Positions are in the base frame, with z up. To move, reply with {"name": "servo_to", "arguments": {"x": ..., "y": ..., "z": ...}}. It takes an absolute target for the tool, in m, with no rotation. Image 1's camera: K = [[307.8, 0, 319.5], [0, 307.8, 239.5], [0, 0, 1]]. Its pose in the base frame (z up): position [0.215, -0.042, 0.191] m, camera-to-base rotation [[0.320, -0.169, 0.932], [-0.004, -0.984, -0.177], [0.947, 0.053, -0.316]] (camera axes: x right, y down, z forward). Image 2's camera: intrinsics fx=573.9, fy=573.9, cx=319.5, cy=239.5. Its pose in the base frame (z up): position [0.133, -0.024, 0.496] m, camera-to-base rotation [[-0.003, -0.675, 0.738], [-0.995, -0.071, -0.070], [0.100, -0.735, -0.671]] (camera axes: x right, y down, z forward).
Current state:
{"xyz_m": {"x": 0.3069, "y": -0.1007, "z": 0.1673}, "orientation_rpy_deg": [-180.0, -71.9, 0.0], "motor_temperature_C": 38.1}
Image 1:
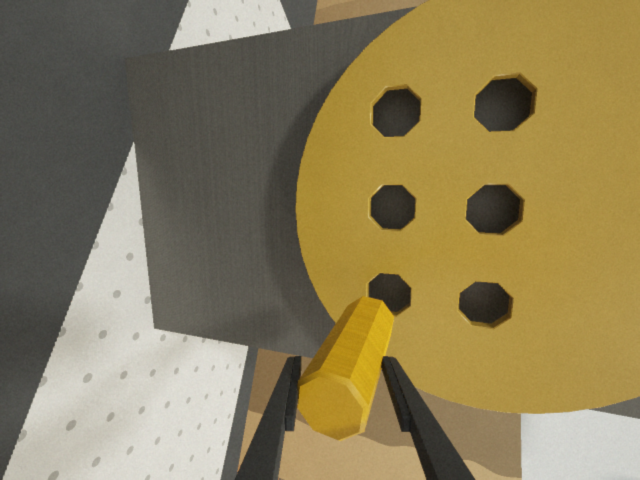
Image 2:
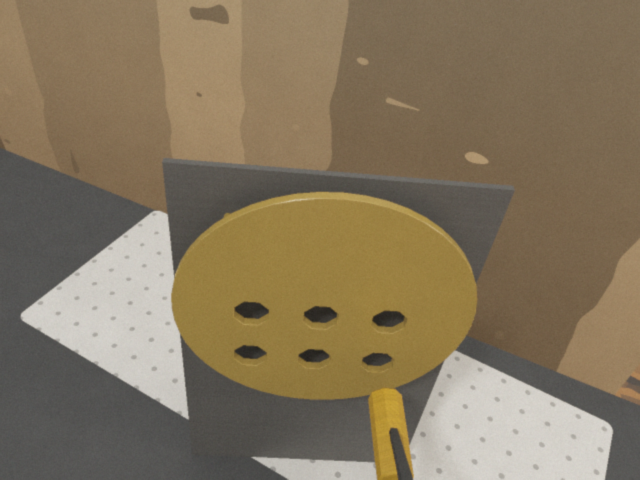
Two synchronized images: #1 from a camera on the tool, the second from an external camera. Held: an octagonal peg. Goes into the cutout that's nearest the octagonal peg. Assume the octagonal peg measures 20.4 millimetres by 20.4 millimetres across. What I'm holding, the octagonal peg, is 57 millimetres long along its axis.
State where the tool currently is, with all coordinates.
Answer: {"x": 0.3069, "y": -0.1007, "z": 0.1673}
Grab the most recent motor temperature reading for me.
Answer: 38.1 C
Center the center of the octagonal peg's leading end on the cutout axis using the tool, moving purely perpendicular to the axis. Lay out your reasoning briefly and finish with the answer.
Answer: Now at {"x": 0.3069, "y": -0.1007, "z": 0.1673}
Move by {"x": 0.0000, "y": 0.0040, "z": 0.0055}
x: 0.3069 + 0.0000 = 0.3069
y: -0.1007 + 0.0040 = -0.0967
z: 0.1673 + 0.0055 = 0.1728
Final answer: {"name": "servo_to", "arguments": {"x": 0.3069, "y": -0.0967, "z": 0.1728}}
